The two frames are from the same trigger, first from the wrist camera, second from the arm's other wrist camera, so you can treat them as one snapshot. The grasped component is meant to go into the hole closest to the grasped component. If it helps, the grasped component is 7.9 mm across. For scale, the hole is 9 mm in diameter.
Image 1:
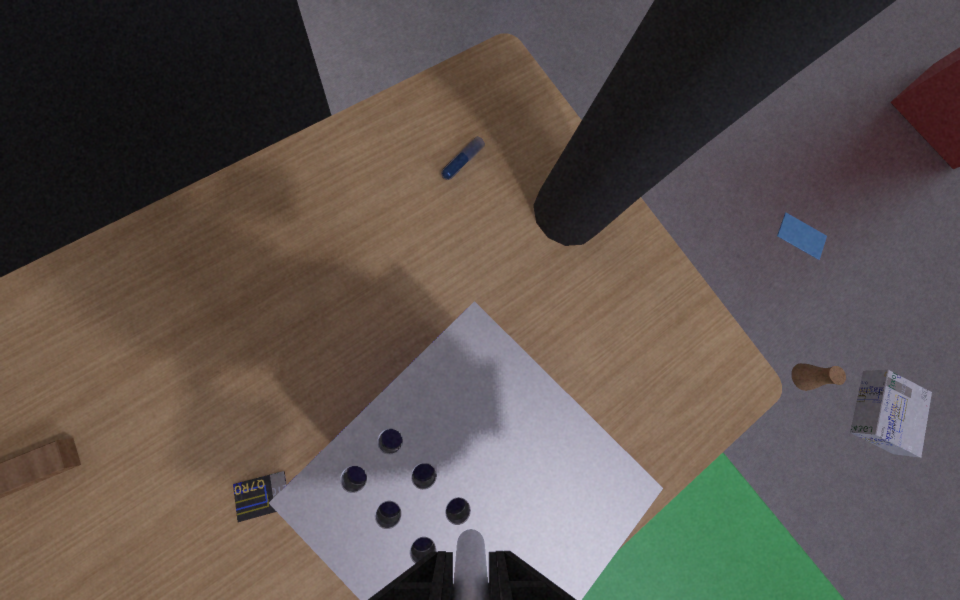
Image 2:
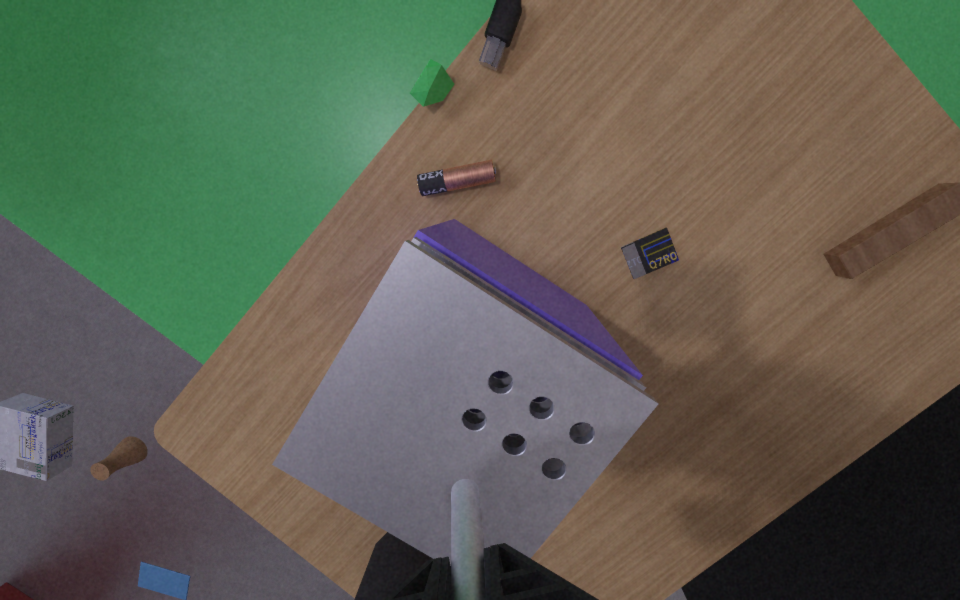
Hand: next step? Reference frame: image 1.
Tilt the grasped component's back end 7° right, pivoting on its tip. Shift the grasped component 1 mm down in the image. Then guide it straight in.
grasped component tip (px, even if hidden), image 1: (470, 543)
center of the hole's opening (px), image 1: (458, 511)
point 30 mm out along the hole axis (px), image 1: (467, 536)
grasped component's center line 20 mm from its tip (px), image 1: (470, 572)
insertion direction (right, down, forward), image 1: [-0.15, 0.22, 0.97]
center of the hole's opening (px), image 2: (473, 420)
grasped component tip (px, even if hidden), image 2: (465, 490)
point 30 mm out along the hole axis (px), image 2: (466, 468)
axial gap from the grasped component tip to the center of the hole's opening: 39 mm
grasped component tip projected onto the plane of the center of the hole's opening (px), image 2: (474, 422)
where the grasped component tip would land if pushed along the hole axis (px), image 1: (457, 508)
